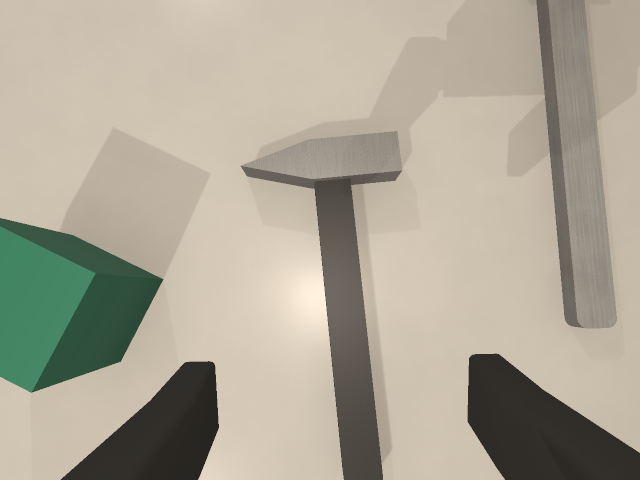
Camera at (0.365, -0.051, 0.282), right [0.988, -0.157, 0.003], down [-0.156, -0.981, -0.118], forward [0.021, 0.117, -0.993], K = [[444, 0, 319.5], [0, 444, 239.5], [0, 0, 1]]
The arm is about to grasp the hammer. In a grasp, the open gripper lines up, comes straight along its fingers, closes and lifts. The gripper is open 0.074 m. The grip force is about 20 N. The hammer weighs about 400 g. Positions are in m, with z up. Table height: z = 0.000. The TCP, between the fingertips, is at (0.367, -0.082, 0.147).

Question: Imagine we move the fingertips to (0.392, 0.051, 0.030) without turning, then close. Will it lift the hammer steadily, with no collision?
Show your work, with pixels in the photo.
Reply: Open fingertips: (273, 114) and (399, 111)
Their height above the table: 0.030 m
Way in: clear.
Between the pads: nothing. They close 0.003 m short of it.
Answer: No

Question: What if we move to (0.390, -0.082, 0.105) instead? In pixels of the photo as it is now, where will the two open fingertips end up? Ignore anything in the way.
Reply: (300, 362) and (490, 357)

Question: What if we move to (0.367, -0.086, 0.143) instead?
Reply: (221, 407) and (466, 401)

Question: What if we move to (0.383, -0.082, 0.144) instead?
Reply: (270, 386) and (516, 380)

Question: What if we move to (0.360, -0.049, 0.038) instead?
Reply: (241, 291) and (377, 287)
